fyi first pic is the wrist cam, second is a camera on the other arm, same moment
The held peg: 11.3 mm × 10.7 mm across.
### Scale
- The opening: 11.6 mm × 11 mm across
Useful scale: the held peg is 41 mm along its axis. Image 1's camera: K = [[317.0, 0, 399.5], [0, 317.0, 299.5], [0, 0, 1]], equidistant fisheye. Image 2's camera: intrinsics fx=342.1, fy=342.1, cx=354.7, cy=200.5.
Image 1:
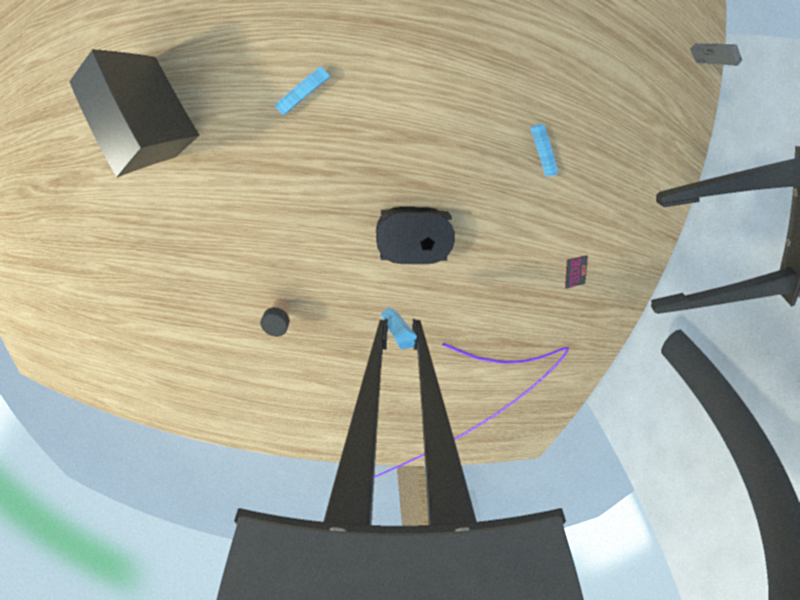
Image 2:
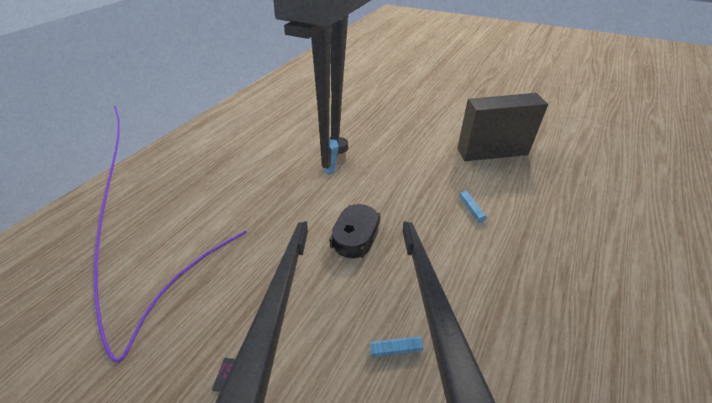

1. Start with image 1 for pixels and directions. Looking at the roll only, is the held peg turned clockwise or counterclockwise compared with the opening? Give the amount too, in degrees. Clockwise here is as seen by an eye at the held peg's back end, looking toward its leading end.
2° counterclockwise
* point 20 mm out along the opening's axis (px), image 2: (348,215)
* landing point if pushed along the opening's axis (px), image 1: (386,282)
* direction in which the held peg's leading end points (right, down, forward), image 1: [-0.26, -0.29, 0.92]
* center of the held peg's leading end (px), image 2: (329,170)
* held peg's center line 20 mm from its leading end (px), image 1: (396,326)
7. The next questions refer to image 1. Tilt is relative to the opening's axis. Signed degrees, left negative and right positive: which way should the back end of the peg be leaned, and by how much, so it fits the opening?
-13°
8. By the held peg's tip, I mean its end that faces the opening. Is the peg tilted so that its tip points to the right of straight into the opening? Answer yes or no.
no
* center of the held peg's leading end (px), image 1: (389,315)
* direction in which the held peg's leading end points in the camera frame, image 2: [-0.14, 0.50, 0.85]
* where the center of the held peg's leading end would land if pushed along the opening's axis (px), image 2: (332,201)
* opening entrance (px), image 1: (427,244)
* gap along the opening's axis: 44.2 mm
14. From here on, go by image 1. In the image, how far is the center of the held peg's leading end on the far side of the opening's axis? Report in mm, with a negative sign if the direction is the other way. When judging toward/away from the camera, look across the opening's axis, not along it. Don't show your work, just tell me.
23.5
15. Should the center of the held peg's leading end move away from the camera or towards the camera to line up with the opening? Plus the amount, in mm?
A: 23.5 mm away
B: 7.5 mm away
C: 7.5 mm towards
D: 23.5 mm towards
D
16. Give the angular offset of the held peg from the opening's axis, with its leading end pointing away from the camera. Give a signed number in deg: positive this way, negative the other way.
12
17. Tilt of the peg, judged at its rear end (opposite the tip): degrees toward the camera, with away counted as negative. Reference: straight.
12°
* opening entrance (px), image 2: (349,228)
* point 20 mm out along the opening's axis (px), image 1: (432,255)
